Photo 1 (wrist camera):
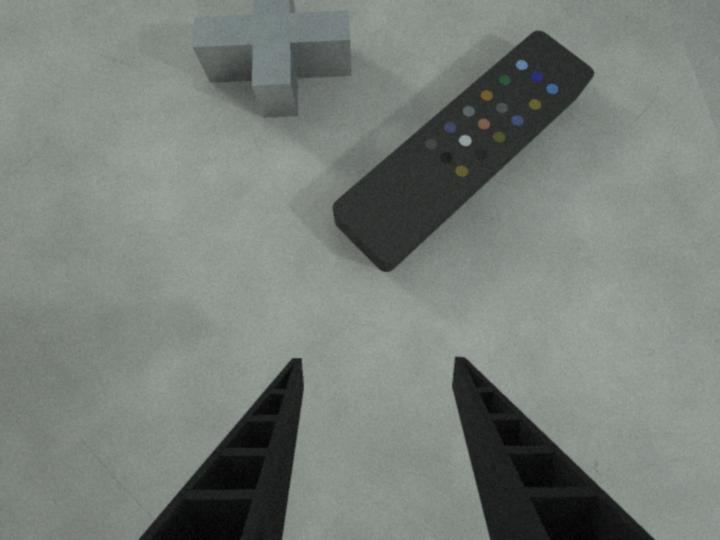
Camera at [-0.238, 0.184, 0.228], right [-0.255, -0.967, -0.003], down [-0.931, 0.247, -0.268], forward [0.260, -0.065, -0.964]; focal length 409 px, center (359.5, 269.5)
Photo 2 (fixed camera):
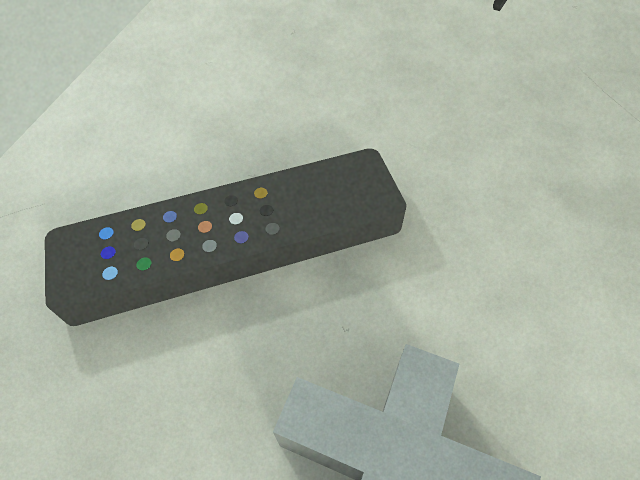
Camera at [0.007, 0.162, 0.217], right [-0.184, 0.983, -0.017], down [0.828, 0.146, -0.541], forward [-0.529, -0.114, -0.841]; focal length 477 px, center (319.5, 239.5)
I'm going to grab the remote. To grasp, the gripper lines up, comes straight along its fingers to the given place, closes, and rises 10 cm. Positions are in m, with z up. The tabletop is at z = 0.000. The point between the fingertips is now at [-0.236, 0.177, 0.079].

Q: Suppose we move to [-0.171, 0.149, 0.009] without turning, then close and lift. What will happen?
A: It slips out as the fingers close.

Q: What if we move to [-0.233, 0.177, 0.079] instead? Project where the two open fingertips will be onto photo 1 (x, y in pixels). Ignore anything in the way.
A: [300, 362] and [450, 361]

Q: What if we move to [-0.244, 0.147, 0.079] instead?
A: [390, 371] and [540, 370]

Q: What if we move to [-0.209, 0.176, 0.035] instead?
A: [304, 316] and [416, 315]
